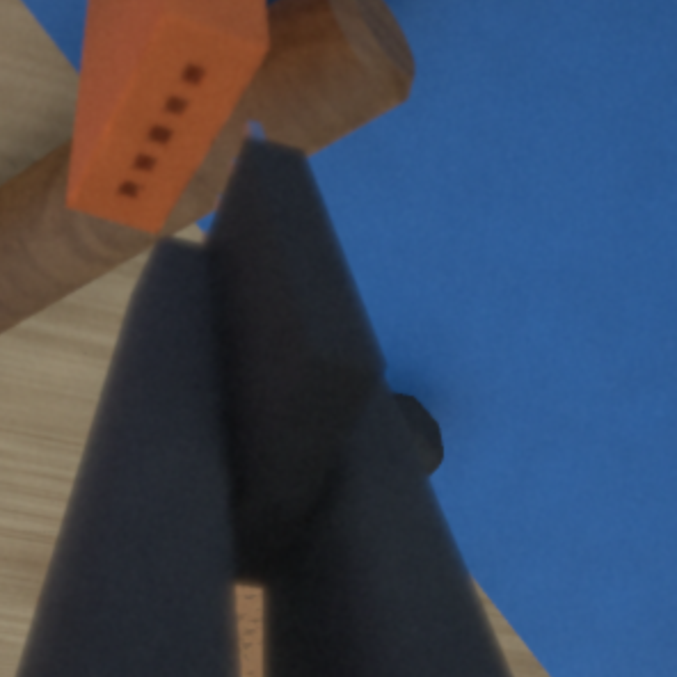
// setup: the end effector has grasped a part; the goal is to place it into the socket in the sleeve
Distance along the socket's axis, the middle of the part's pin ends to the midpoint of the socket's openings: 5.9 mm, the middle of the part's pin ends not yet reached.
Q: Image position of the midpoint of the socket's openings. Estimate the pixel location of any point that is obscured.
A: (160, 136)
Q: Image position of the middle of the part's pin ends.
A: (222, 200)
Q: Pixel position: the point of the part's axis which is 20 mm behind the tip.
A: (257, 350)
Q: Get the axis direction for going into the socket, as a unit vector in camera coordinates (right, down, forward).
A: [0.03, -0.72, 0.69]
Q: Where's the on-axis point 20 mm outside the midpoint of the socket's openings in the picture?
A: (155, 316)
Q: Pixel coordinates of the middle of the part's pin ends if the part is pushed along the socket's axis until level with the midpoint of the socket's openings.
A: (220, 153)
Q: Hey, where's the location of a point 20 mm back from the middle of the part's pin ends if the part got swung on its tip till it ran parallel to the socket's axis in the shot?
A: (228, 399)
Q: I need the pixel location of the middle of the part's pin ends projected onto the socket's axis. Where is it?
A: (158, 183)
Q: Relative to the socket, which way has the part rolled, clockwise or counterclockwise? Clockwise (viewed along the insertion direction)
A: Counterclockwise
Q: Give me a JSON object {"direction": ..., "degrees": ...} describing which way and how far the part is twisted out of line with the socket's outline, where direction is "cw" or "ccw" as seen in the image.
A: {"direction": "ccw", "degrees": 5}
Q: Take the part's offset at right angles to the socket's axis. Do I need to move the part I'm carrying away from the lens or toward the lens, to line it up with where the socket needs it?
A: I need to move it toward the lens.
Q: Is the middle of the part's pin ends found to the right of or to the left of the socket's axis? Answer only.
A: Right
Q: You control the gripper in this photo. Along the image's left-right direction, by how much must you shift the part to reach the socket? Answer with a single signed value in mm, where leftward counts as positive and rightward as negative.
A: +5.2 mm
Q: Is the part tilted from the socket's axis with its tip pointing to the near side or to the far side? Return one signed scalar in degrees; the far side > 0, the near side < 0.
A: 14
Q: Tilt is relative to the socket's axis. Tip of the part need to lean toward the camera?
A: Yes
